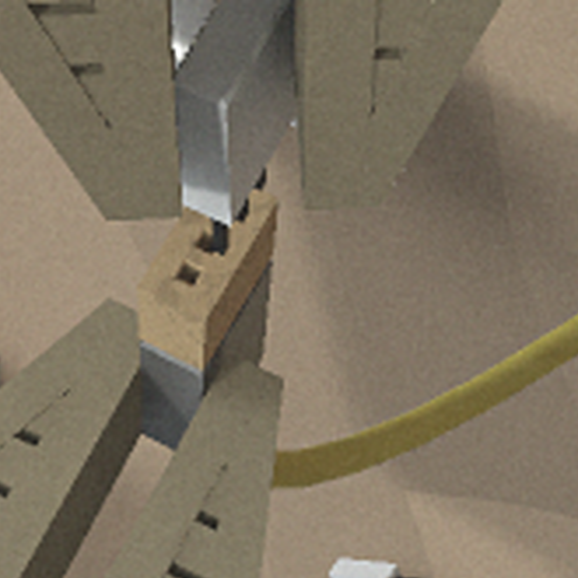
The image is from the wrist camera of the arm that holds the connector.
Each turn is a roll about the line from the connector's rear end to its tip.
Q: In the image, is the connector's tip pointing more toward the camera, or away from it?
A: Away
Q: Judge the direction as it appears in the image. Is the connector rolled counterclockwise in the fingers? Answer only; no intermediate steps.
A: No
